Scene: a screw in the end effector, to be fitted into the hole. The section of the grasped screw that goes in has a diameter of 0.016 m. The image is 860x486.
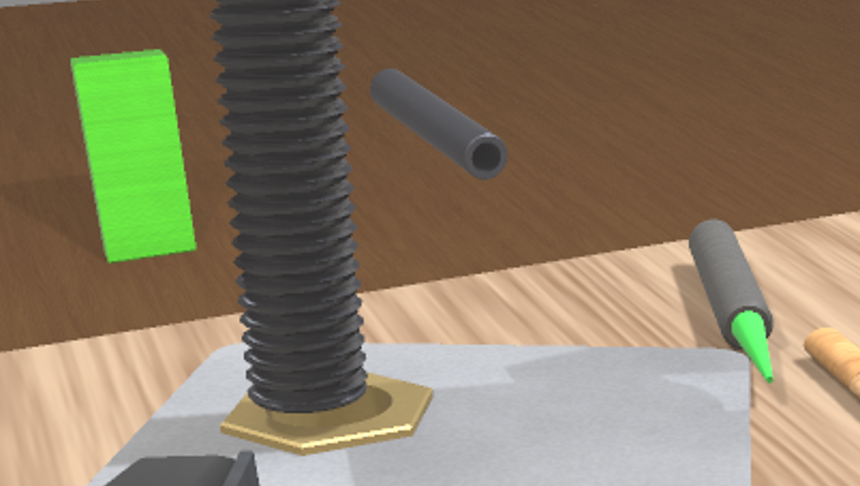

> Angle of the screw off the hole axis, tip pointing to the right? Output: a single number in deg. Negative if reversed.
0

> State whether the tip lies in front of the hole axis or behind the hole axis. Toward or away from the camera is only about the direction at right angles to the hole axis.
In front

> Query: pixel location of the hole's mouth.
(329, 404)

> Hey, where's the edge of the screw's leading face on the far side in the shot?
(307, 376)

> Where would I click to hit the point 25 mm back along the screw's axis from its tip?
(292, 210)

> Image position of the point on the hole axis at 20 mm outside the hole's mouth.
(316, 263)

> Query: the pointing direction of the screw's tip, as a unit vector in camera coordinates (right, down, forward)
[-0.01, 0.92, 0.38]

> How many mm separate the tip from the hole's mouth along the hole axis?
3.3 mm

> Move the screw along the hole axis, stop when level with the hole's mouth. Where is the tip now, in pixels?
(310, 416)
